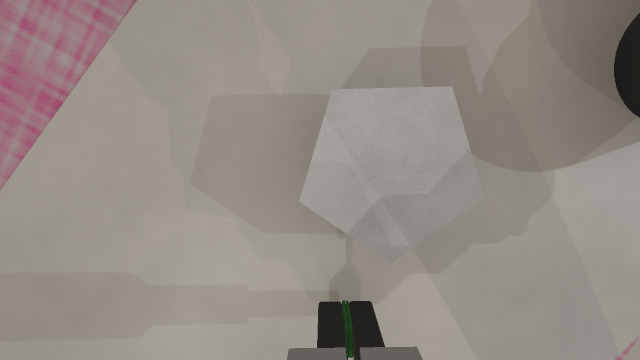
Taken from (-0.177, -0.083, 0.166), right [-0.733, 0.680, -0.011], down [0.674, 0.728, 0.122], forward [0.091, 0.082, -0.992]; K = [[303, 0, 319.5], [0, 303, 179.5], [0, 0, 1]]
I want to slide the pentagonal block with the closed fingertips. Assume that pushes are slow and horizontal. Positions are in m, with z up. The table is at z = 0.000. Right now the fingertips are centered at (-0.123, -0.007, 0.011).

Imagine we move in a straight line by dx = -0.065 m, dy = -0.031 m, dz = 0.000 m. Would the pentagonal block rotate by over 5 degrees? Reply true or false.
true

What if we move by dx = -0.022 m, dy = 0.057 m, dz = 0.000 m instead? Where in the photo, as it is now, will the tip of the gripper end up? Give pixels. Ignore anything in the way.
(445, 359)

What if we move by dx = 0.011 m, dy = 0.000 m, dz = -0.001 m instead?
(330, 325)

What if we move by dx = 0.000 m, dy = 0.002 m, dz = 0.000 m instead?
(347, 316)
